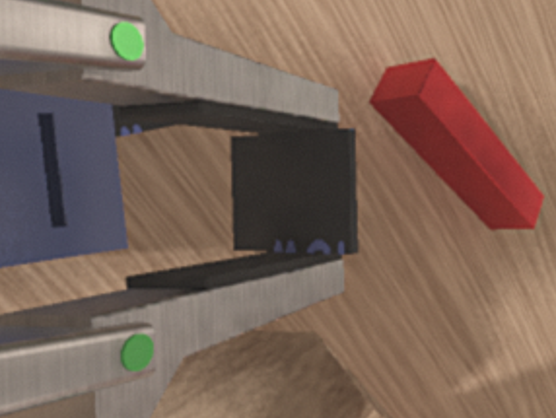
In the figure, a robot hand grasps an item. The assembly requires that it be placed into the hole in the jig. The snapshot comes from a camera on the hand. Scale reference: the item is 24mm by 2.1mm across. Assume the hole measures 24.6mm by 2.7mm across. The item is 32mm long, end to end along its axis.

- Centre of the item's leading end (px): x=235, y=193
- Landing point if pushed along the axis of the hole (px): x=146, y=199
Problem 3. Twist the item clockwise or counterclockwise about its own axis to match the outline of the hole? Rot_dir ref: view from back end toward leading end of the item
Counterclockwise
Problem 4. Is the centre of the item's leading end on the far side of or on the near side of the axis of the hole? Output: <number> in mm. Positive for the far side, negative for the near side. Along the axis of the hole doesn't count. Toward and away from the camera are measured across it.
18
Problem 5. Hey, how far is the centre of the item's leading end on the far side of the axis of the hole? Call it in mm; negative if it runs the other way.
18
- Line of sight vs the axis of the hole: 22°
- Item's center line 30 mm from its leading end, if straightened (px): x=332, y=186
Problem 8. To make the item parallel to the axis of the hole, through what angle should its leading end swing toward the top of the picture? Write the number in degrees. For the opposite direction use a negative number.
-2
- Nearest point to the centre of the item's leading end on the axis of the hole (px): x=139, y=158
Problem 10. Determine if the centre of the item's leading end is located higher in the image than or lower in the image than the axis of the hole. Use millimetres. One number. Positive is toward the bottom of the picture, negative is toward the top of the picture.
9
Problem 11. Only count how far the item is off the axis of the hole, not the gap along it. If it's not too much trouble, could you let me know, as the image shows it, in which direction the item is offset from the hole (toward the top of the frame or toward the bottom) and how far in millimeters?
Toward the bottom of the frame, 9 mm
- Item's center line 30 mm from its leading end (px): x=345, y=191
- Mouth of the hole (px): x=52, y=169
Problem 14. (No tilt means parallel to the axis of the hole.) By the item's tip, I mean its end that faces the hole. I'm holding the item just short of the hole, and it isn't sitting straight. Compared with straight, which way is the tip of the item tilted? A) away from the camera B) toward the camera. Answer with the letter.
B
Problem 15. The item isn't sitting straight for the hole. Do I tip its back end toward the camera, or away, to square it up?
Toward
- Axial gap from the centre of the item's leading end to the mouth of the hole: 35 mm
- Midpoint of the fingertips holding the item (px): x=308, y=191
